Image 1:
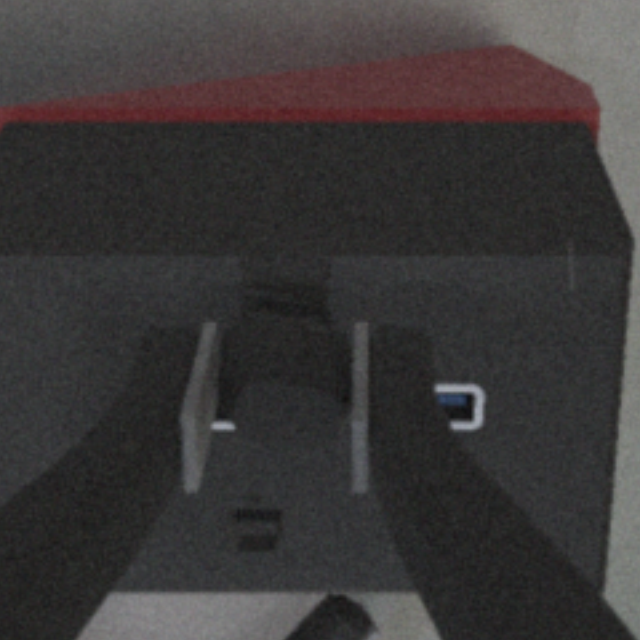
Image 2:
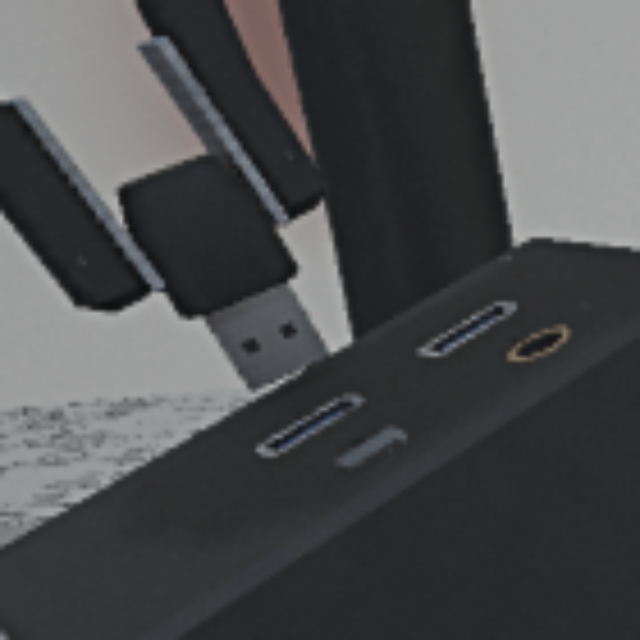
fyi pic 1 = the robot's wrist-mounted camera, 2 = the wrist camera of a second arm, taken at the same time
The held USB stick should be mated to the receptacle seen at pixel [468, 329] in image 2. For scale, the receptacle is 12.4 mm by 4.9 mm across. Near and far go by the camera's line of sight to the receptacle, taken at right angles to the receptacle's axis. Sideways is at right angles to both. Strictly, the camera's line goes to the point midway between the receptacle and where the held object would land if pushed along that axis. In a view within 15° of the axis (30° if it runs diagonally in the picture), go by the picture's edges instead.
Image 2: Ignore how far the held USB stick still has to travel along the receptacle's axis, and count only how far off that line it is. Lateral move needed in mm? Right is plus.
24 mm

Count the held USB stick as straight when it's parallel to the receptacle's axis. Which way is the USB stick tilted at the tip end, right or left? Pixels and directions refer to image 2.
Left

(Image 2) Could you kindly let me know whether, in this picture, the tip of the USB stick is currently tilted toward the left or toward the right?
The tip is tilted toward the left.

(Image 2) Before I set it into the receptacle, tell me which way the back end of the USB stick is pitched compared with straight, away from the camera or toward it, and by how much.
Away from the camera by 3°

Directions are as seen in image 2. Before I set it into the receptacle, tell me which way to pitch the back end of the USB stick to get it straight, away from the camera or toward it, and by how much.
Toward the camera by 3°
